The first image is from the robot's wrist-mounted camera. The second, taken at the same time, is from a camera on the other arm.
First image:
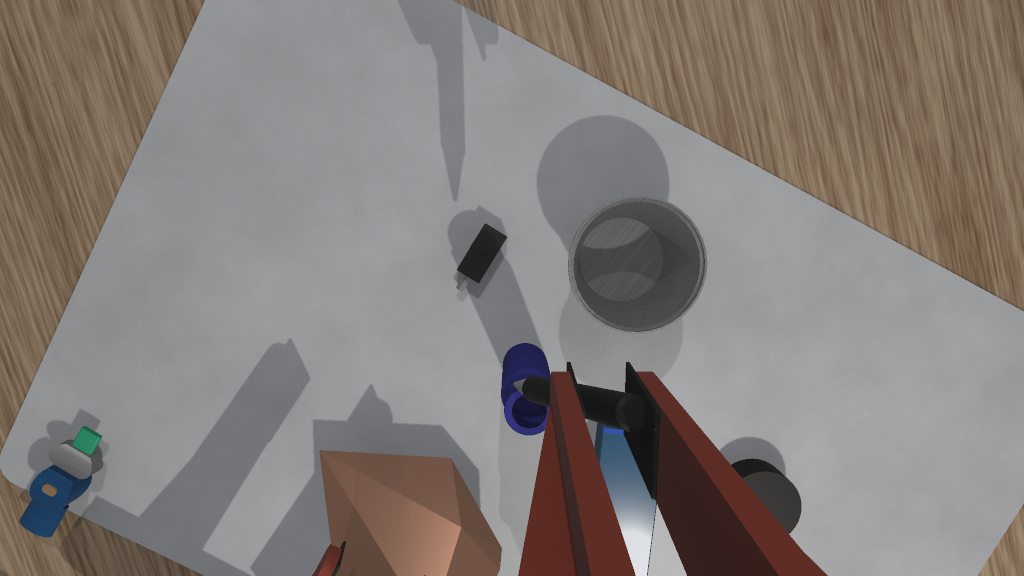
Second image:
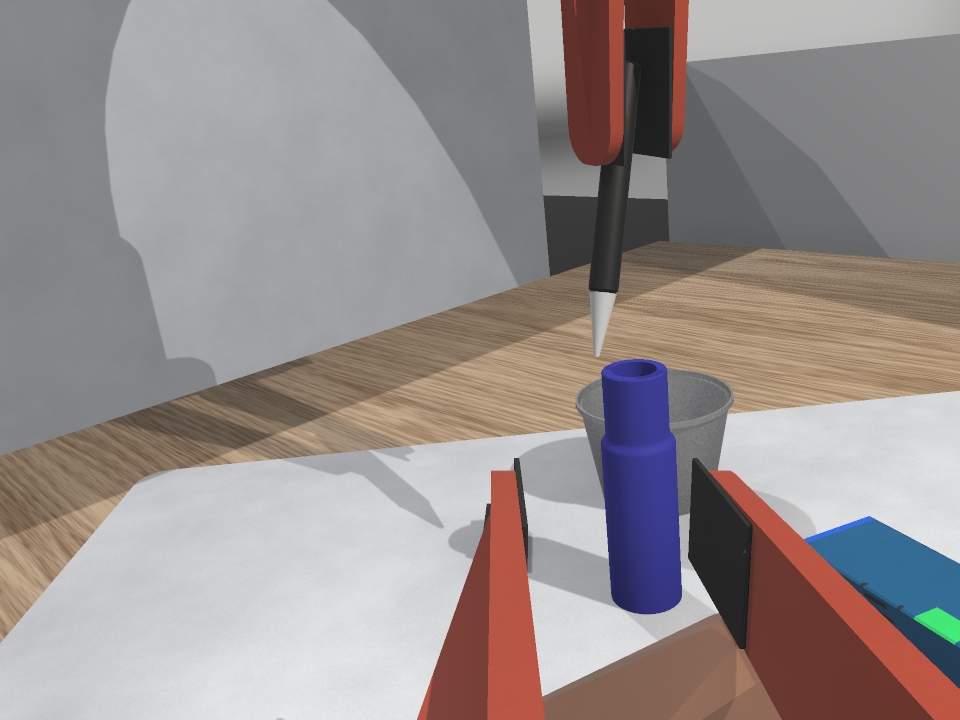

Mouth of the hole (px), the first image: (529, 411)
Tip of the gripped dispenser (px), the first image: (515, 384)
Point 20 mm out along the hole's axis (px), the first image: (530, 428)
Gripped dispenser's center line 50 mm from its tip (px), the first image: (568, 397)
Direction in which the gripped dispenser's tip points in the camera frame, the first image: [-0.32, 0.07, 0.95]
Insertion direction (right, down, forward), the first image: [0.00, -0.11, 0.99]
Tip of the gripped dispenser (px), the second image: (596, 356)
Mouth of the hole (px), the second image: (633, 369)
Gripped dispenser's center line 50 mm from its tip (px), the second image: (613, 193)
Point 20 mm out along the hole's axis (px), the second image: (630, 304)
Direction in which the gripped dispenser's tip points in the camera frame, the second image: [-0.10, 0.99, 0.01]
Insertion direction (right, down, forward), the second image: [0.10, 0.95, 0.30]
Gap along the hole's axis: 2.5 mm
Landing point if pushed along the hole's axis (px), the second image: (597, 364)
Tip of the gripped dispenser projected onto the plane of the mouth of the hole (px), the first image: (515, 382)

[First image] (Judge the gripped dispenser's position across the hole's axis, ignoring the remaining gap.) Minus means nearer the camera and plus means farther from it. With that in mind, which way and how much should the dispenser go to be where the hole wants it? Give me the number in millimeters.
+11.7 mm

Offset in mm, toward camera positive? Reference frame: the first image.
11.7 mm

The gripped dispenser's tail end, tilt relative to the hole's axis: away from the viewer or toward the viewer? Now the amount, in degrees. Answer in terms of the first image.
Toward, 9°

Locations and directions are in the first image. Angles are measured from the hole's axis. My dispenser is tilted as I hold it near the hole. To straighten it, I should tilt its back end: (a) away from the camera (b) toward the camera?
a

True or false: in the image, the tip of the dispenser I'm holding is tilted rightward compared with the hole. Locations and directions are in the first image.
False

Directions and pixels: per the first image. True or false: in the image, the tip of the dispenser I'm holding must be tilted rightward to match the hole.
True

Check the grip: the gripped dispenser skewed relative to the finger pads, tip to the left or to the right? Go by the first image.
Left

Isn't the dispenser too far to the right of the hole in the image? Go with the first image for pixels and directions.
No

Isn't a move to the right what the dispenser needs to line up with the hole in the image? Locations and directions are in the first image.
Yes
